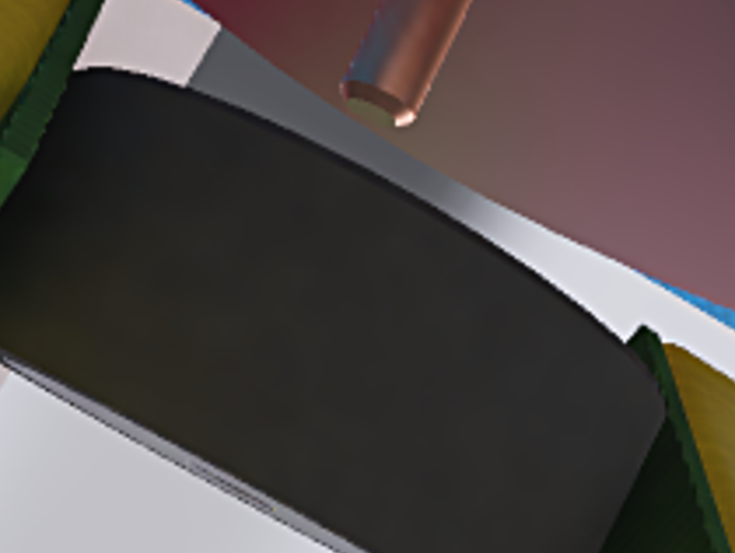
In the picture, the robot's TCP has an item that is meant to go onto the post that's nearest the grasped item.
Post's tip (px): [371, 113]
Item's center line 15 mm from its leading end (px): [251, 447]
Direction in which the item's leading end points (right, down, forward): [0.47, -0.85, 0.25]
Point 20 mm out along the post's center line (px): [240, 375]
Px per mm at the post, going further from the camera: 4.7
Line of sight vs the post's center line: 71.3 degrees
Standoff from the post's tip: 8.6 mm
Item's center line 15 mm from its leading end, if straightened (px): [264, 452]
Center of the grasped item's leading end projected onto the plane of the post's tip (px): [415, 140]
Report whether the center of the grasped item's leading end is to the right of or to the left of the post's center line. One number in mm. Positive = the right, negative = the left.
+3.6
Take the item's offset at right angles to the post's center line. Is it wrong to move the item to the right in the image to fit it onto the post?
Yes
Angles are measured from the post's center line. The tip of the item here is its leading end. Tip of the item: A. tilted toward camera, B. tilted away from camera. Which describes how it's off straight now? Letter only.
A
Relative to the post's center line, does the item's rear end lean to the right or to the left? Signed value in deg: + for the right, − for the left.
-3.3
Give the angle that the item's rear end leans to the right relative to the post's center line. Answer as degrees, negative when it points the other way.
-3.3
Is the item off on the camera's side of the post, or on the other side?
the other side
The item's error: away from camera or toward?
Away from the camera.
